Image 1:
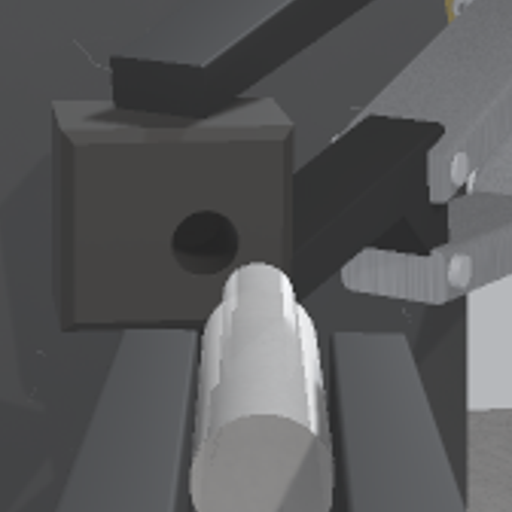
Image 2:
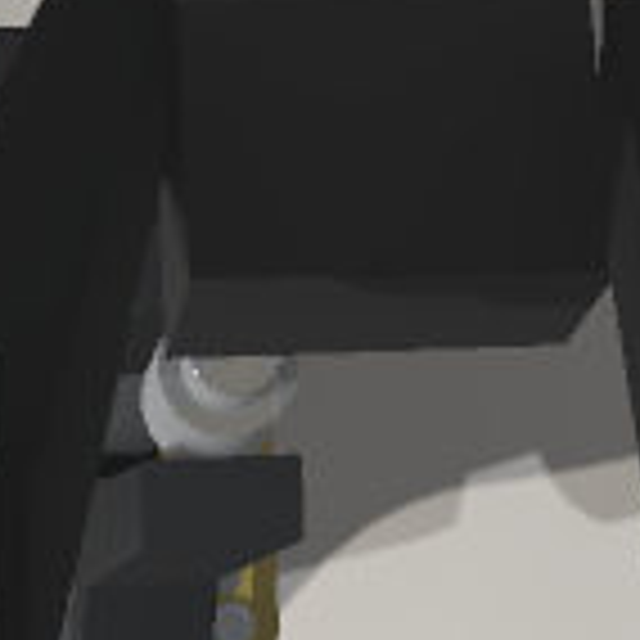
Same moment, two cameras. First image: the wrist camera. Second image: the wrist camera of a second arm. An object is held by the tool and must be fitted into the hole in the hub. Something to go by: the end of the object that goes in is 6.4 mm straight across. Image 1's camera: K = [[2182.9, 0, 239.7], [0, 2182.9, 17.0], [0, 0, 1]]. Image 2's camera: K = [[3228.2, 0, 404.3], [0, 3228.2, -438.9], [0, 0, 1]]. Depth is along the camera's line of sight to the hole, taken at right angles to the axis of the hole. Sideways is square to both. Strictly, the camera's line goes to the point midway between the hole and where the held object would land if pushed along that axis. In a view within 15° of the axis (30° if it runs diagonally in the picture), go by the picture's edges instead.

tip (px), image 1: (258, 295)
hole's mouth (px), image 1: (205, 244)
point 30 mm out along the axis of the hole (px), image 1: (249, 331)
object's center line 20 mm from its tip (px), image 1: (260, 380)
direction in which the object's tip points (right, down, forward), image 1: [0.00, -0.22, 0.97]
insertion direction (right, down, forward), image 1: [-0.15, -0.17, 0.97]
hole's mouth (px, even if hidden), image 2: (378, 187)
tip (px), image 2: (236, 346)
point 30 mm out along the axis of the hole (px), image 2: (313, 325)
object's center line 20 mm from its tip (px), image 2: (223, 374)
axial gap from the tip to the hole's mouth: 34.0 mm
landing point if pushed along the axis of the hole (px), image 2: (297, 191)
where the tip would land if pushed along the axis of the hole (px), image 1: (207, 201)

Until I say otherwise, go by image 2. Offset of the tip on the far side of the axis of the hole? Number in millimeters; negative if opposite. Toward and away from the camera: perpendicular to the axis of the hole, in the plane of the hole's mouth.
-2.1

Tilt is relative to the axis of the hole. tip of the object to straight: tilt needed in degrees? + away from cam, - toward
+9°

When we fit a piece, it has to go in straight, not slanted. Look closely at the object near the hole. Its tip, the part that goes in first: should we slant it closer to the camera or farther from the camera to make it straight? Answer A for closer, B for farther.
B

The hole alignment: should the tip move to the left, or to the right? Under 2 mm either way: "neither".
right

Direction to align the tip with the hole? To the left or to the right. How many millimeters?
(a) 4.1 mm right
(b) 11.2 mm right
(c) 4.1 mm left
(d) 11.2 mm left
a
